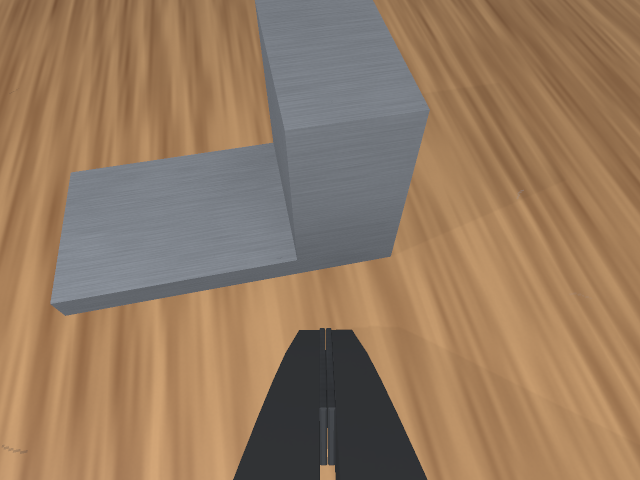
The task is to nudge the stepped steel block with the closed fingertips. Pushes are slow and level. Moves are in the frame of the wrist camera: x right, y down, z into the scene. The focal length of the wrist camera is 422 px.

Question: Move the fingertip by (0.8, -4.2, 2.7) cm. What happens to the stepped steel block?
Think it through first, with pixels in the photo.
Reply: The push goes from (325, 351) to (346, 217).
In the photo, it goes mostly up.
The center of mass is at (289, 162). Projected to the push's height, it's at (291, 193).
The push's line passes right of the center of mass.
Pushing up, right of the center of mass, turns it counterclockwise.
Answer: It slides, and turns counterclockwise by about 15° (seen from above).

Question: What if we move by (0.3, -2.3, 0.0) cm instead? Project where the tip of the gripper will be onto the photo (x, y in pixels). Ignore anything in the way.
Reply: (335, 275)

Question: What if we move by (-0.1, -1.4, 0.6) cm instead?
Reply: (322, 302)
